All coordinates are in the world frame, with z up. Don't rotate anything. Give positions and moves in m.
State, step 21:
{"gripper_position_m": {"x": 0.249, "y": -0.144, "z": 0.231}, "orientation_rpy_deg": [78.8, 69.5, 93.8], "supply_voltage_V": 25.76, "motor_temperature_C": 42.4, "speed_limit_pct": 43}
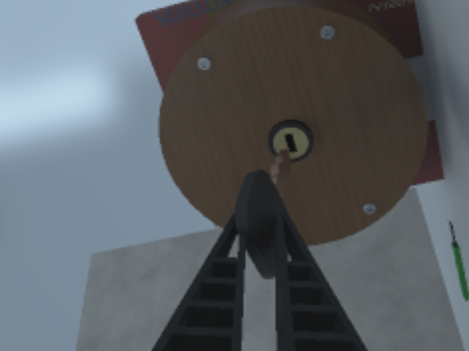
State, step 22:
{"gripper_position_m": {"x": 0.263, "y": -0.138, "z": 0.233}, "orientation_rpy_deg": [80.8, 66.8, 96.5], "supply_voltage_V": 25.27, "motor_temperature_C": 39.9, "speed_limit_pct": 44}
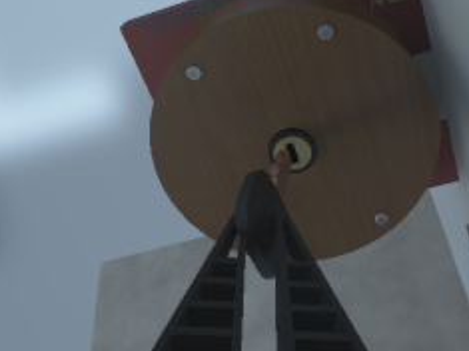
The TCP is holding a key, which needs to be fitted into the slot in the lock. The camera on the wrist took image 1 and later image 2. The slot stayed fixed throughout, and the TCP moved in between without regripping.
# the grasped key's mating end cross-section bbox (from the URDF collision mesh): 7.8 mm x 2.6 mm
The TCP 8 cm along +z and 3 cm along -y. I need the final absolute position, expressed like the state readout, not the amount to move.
{"x": 0.263, "y": -0.168, "z": 0.313}
